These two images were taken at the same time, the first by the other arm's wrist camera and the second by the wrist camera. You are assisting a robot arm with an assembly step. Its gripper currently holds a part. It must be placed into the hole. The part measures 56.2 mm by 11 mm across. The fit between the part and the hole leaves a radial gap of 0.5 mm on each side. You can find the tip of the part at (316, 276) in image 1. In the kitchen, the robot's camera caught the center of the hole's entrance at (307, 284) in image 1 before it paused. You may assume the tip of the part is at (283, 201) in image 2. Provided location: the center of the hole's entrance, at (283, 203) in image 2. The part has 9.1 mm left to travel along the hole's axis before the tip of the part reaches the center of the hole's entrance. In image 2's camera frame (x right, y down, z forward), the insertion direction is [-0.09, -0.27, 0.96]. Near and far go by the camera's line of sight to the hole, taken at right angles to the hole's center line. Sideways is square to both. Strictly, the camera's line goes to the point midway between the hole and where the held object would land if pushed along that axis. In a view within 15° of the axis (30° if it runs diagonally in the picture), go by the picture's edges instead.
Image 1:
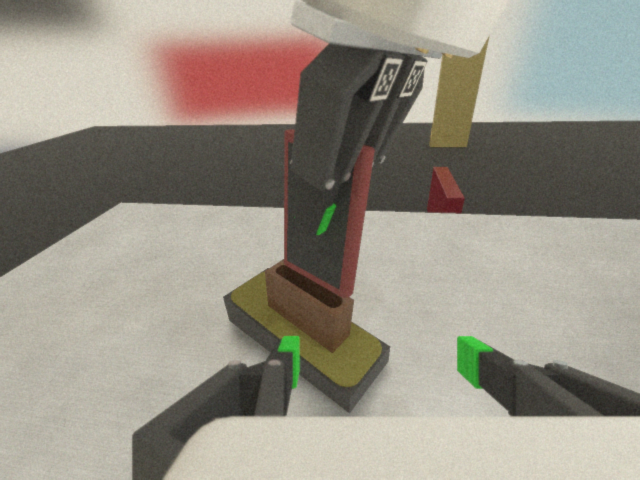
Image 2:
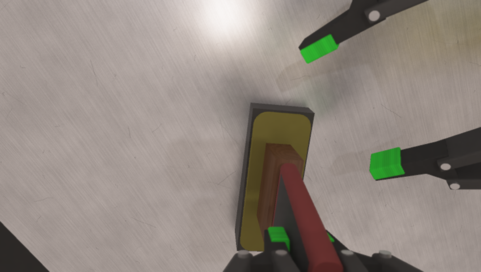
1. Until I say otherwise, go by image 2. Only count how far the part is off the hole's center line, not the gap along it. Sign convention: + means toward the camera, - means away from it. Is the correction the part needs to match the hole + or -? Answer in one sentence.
The correction is -.

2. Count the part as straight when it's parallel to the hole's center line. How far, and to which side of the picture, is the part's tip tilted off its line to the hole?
5° to the right

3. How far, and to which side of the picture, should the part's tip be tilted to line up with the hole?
5° to the left

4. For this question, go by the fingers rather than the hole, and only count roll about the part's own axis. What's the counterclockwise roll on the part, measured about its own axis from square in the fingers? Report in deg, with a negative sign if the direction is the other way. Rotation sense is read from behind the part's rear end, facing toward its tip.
-5

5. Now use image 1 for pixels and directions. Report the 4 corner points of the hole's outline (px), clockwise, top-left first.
(272, 270), (284, 263), (345, 300), (334, 310)

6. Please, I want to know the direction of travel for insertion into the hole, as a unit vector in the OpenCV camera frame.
[-0.03, 0.82, 0.58]

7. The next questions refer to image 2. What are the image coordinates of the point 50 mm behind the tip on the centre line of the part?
(297, 251)

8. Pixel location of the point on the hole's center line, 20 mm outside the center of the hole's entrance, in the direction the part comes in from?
(290, 218)

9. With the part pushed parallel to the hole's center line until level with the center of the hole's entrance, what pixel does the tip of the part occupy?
(280, 195)

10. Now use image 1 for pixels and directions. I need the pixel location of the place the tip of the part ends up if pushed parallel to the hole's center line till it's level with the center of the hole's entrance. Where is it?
(316, 286)

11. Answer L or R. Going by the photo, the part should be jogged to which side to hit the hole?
L
